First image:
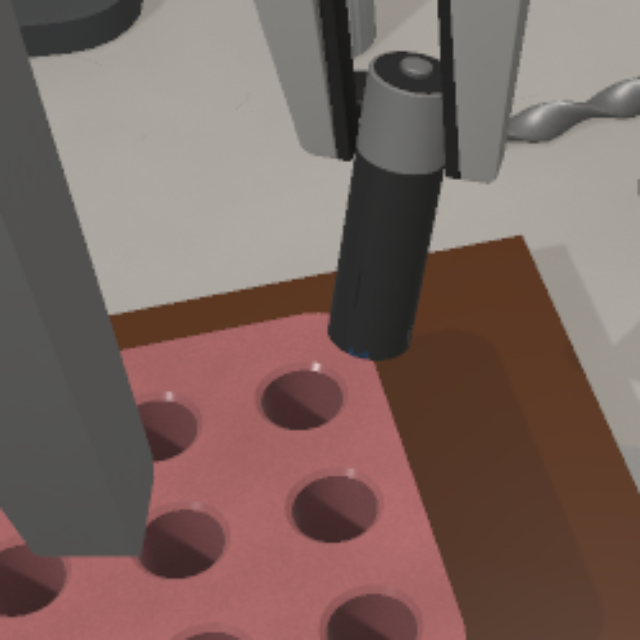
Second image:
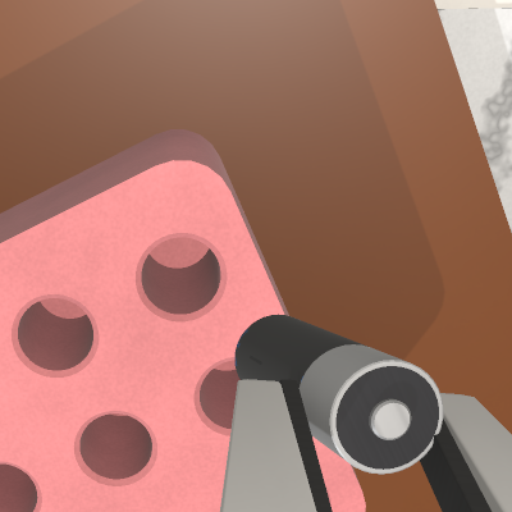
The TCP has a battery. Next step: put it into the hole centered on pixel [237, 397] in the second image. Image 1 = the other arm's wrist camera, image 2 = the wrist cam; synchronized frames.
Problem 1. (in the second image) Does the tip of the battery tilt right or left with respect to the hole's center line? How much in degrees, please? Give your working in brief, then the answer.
Tip at [275, 356]
50 mm back along its center line: [388, 418]
If it were straight, that would be at [316, 496]
The difference has a component of 86.0 px right
At about 8.35 px/mm, that's 86.0 / 8.35 = 10.3 mm
Its back end leans asin(10.3 / 50) = 12° that way, so its tip points left
So: left, 12°
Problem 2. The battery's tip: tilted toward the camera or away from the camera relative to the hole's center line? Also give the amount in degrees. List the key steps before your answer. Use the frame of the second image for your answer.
Tip at [275, 356]
50 mm back along its center line: [388, 418]
If it were straight, that would be at [316, 496]
The difference has a component of 54.7 px toward the camera
At about 7.16 px/mm, that's 54.7 / 7.16 = 7.6 mm
Its back end leans asin(7.6 / 50) = 9° that way, so its tip points away from the camera
So: away, 9°
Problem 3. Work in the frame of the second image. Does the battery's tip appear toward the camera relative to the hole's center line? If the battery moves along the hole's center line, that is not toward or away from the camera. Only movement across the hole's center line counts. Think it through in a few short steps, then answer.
The second image: tip at [275, 356], hole at [237, 397]
The first image: tip at [369, 337], hole at [334, 504]
Let g be the gap along the axis, d the offset away from the second image's camera, and s the offset to the right in the second image
s ≈ 8.3 mm
In the second image it looks -5.7 mm out along the axis: 0.39 g + 0.92 d - 0.05 s = -5.7
In the first image it looks 27.8 mm out along the axis: 0.63 g - 0.77 d - 0.04 s = 27.8
Solving: g = 24.8 mm, d = -16.3 mm
So: yes
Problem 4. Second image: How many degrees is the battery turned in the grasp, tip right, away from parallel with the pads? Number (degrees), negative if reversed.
-8
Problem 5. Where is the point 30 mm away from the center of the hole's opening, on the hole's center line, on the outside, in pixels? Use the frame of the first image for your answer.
[320, 387]
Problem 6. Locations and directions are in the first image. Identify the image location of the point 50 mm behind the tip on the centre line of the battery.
[415, 71]
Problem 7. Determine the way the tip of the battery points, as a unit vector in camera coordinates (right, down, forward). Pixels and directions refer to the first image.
[-0.21, 0.75, 0.63]
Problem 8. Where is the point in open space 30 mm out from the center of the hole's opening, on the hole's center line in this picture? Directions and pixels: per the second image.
[249, 464]
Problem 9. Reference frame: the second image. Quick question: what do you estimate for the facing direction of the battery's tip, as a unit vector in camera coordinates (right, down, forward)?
[-0.09, -0.24, 0.97]
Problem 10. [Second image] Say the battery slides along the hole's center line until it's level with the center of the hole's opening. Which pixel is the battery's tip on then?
[262, 311]
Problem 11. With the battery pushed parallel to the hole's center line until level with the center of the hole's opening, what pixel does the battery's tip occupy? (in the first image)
[376, 432]
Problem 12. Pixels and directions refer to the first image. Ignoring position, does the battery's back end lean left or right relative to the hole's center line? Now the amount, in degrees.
right, 12°
